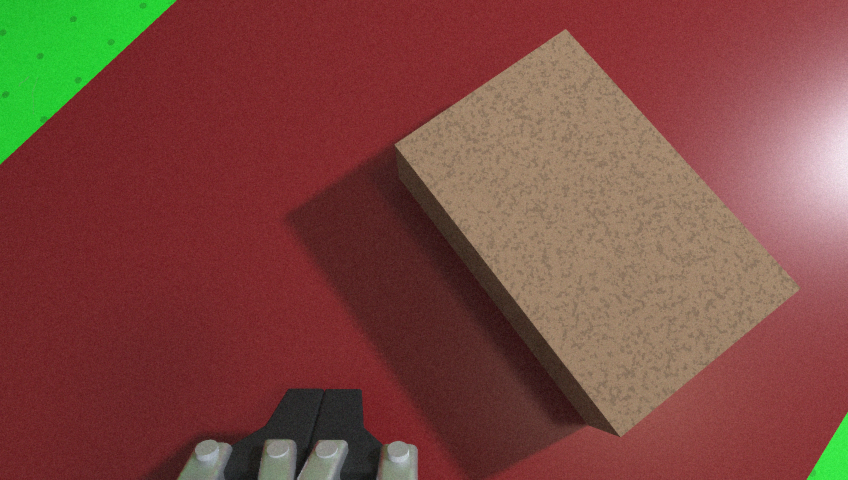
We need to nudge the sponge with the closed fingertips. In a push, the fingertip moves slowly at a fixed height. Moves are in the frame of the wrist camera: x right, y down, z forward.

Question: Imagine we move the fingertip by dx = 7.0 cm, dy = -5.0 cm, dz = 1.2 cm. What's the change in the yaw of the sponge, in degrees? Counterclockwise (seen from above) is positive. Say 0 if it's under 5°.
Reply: 0

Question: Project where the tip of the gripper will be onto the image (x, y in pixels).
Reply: (581, 221)

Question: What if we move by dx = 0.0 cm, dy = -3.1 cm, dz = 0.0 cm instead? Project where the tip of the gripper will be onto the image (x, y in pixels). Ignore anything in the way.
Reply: (326, 293)
